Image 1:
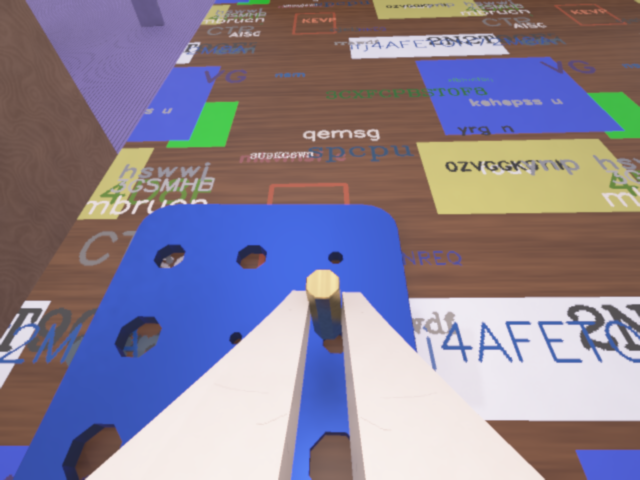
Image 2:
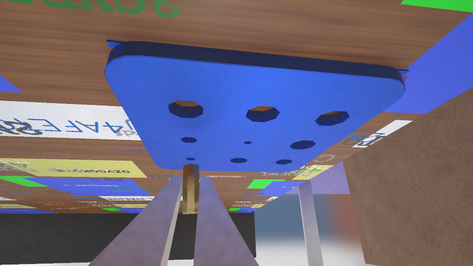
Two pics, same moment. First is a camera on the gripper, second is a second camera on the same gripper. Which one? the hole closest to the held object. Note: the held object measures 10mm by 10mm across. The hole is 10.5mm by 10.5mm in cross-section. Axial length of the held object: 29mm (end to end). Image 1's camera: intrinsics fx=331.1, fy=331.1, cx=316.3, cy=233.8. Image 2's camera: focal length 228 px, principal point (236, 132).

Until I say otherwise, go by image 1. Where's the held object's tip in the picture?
(328, 326)
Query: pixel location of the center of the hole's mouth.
(335, 340)
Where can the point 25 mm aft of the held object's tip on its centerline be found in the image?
(323, 290)
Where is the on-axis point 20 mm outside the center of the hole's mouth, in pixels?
(336, 318)
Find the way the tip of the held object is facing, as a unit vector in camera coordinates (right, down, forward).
[0.09, 0.65, 0.75]
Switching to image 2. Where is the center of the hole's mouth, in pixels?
(189, 140)
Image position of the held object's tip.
(191, 166)
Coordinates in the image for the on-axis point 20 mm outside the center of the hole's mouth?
(186, 168)
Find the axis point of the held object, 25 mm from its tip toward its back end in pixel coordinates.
(190, 206)
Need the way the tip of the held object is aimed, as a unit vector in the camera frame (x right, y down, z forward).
[-0.07, -0.92, 0.39]
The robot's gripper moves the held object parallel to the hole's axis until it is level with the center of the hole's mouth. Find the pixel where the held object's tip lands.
(193, 139)
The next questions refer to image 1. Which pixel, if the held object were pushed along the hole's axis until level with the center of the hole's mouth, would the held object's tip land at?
(328, 346)
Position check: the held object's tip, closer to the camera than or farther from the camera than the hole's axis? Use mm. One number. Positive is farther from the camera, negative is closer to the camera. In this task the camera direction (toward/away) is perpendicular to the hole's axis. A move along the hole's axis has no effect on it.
-2.7
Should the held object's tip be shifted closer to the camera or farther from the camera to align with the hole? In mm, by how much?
farther, 2.7 mm
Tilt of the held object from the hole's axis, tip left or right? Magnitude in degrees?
right, 3 degrees
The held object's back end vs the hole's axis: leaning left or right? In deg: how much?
left, 3 degrees
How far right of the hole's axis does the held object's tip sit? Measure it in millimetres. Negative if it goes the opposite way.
-2.9
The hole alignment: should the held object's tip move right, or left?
right
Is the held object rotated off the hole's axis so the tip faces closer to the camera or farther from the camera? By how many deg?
closer, 1 degree
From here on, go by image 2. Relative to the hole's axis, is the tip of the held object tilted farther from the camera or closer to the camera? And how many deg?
closer, 1 degree
